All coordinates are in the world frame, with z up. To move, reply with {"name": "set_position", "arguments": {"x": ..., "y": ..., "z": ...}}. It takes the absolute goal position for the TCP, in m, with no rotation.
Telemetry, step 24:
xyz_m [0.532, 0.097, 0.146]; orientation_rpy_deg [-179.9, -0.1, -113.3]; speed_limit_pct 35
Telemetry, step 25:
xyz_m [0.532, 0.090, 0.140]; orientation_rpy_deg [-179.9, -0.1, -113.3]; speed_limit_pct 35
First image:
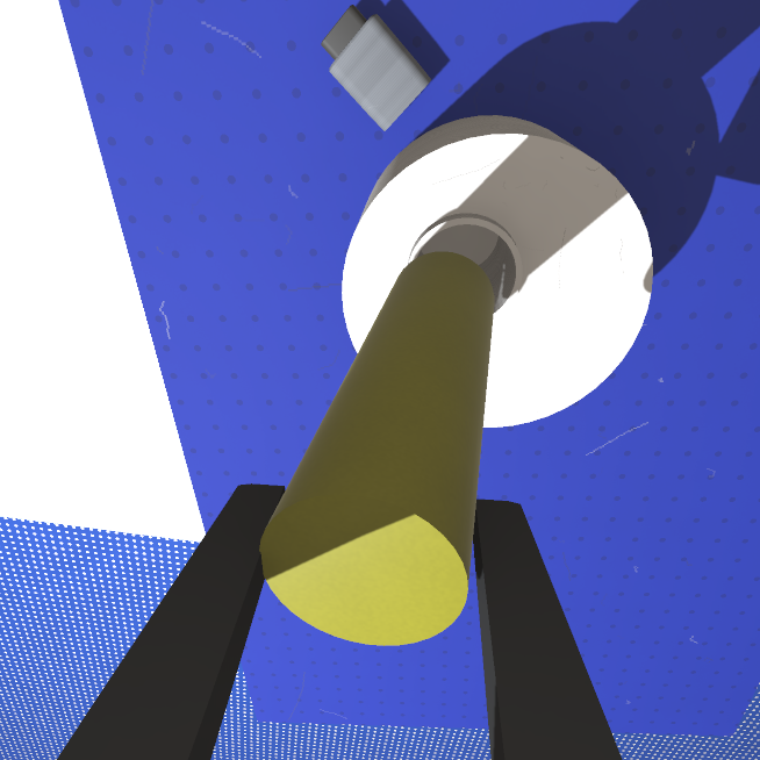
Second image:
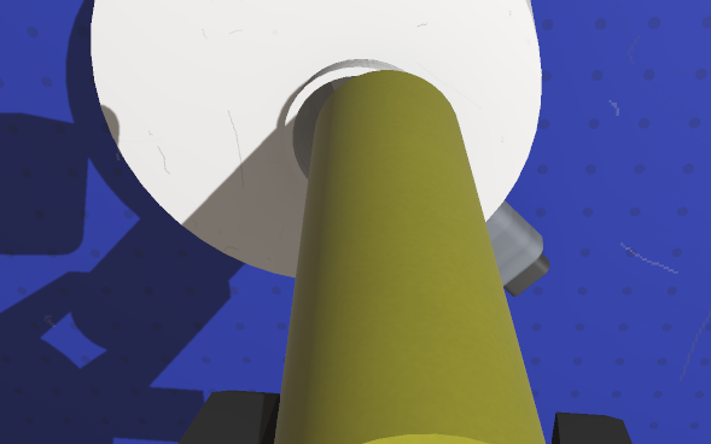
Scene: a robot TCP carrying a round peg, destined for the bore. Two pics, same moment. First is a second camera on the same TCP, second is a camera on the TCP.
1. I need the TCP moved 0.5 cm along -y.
{"name": "set_position", "arguments": {"x": 0.532, "y": 0.085, "z": 0.140}}
